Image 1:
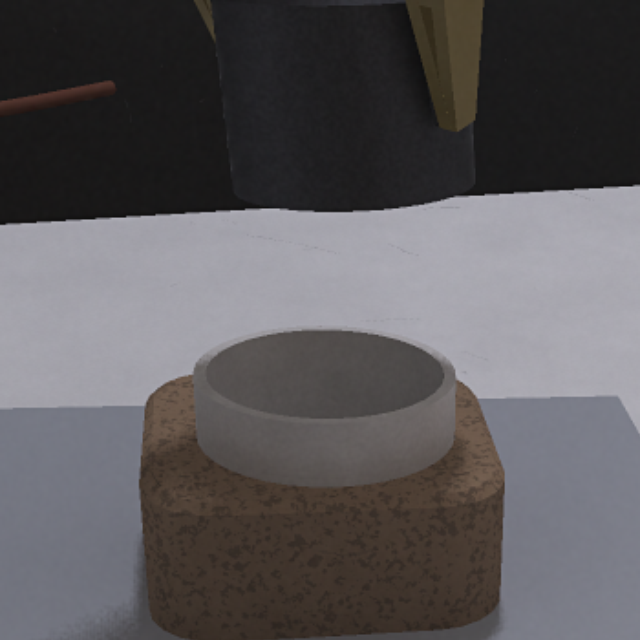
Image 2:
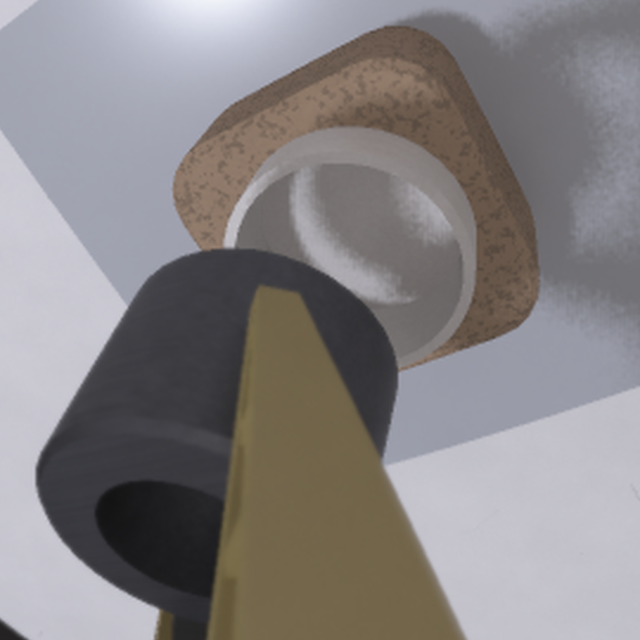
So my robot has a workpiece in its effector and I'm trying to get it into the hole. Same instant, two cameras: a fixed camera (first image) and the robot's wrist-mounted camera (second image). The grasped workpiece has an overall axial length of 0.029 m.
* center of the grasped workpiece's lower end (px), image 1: [355, 183]
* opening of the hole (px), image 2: [346, 270]

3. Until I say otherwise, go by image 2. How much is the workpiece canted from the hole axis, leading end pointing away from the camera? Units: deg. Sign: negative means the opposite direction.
-5

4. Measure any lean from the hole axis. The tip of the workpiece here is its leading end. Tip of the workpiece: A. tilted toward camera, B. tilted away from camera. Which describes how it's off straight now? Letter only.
A
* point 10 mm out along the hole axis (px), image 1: [325, 311]
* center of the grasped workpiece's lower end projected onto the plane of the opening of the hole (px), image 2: [303, 256]
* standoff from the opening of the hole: 28.9 mm
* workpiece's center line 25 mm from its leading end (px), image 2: [198, 514]
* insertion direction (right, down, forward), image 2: [0.27, -0.53, 0.80]

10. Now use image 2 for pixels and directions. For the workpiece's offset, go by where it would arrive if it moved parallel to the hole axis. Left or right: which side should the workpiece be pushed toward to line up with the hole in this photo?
right

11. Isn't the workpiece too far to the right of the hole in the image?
No
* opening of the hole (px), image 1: [326, 371]
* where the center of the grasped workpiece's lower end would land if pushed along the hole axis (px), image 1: [357, 359]
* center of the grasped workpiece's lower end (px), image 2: [258, 364]

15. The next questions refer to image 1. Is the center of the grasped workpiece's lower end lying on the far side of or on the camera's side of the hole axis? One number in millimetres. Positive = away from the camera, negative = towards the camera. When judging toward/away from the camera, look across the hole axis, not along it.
5.5

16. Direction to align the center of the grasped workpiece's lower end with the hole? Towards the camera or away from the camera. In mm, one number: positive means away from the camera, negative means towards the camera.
-5.5
